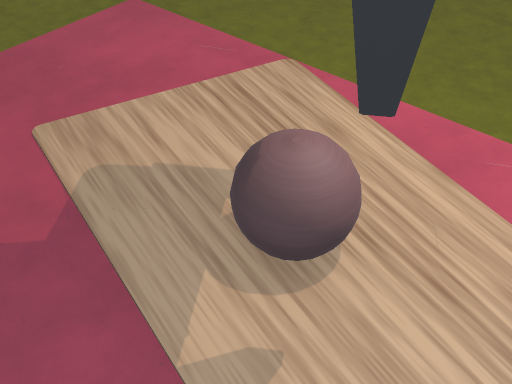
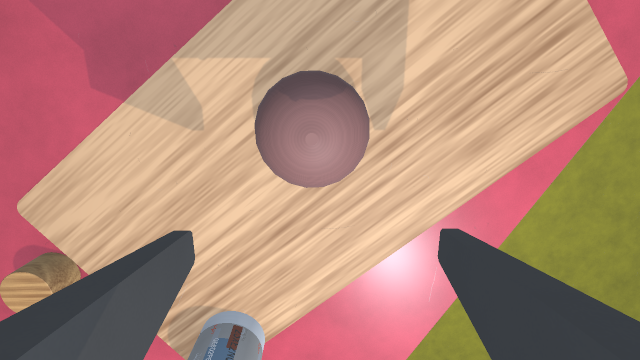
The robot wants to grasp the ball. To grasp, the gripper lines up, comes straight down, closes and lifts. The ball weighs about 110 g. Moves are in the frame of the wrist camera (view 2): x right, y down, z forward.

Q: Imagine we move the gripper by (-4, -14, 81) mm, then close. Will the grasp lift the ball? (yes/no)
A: no

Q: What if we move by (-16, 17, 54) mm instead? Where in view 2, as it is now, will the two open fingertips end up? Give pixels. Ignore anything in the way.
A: (202, 255) and (376, 254)

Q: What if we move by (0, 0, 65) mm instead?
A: (235, 223) and (400, 222)
